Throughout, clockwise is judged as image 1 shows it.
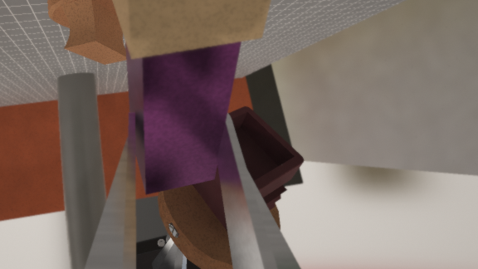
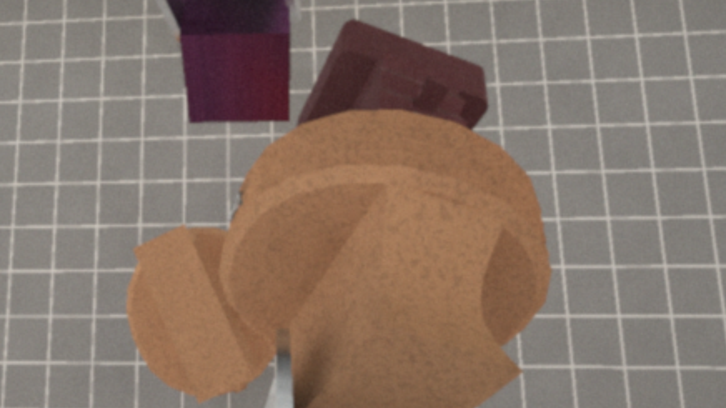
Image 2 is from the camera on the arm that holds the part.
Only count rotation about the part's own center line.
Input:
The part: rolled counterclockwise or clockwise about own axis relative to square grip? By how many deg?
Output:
19 degrees counterclockwise

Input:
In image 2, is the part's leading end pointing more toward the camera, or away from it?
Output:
Away
